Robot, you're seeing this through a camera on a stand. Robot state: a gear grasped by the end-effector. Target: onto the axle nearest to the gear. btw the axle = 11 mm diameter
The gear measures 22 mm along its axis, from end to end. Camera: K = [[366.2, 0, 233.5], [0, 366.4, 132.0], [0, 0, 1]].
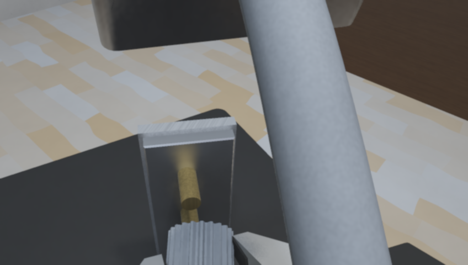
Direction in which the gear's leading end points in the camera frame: [-0.02, -0.82, 0.57]
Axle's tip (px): [191, 203]
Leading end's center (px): [201, 232]
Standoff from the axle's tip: 18 mm
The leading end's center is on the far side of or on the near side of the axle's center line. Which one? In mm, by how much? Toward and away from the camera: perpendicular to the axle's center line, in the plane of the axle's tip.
2 mm to the far side
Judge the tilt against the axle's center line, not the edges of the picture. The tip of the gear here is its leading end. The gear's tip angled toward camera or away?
toward
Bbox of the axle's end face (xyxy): [181, 197, 201, 210]
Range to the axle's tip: 20.8 cm
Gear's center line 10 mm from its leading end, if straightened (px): [203, 249]
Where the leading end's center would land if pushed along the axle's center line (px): [196, 205]
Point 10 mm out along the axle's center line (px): [193, 218]
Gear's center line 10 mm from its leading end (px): [200, 252]
